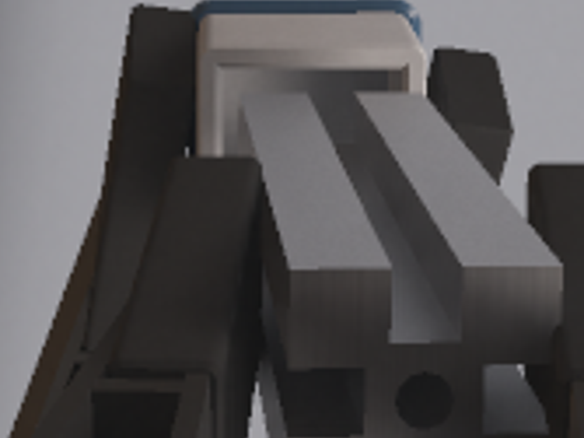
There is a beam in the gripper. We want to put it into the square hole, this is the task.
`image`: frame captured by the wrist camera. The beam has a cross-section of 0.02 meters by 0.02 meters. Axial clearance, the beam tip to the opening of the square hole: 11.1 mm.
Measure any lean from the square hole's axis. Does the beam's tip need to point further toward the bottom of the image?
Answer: No
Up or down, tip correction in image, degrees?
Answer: Up 2°
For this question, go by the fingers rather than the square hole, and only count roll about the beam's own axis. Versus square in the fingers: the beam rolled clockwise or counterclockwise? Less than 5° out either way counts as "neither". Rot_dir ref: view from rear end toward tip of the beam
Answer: neither
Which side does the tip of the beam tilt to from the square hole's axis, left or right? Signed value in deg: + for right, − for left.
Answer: -2
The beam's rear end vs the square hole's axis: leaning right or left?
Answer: Right
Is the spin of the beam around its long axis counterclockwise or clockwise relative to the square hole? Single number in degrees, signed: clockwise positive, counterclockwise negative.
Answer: +1
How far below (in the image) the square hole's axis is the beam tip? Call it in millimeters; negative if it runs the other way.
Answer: +0.2
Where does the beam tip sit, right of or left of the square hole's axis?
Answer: Right
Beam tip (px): (329, 183)
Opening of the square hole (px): (312, 157)
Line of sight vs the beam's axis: 14°
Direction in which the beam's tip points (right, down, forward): [-0.13, -0.13, 0.98]
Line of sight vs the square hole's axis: 14°
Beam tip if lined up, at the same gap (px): (317, 182)
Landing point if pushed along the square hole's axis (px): (324, 158)
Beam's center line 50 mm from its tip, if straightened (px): (362, 333)
